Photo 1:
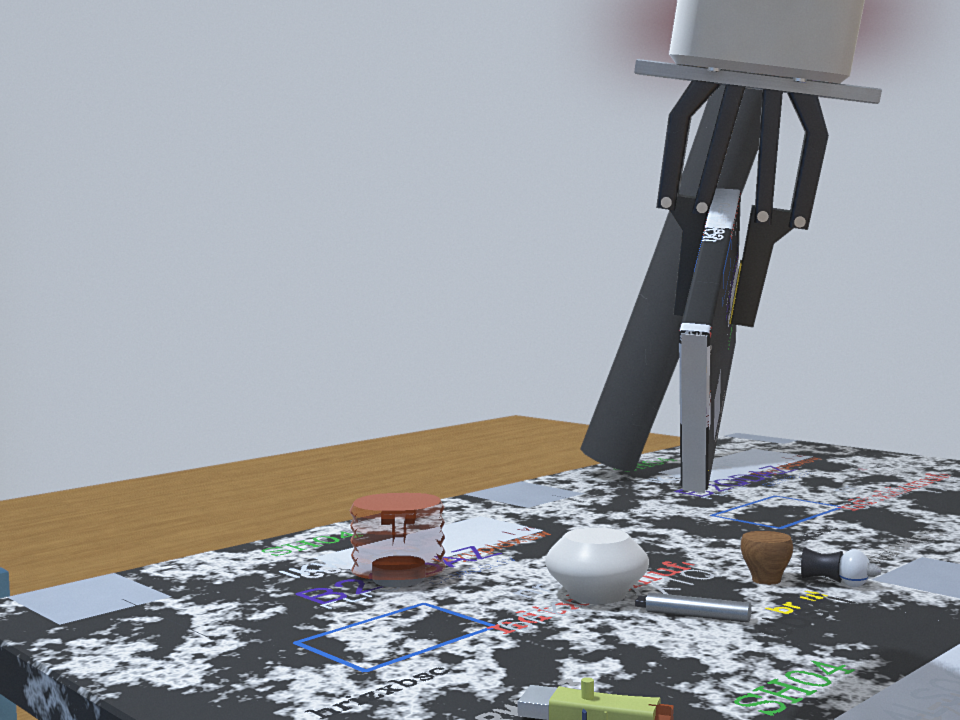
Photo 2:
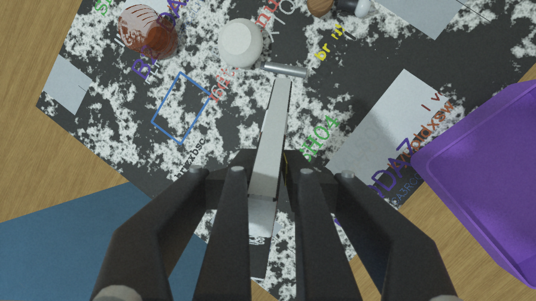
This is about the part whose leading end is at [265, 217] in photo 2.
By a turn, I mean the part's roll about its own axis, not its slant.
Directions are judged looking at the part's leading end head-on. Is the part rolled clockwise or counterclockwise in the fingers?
Counterclockwise
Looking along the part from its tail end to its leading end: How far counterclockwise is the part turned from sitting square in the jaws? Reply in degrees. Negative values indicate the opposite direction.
-7
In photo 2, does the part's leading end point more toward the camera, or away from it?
Away
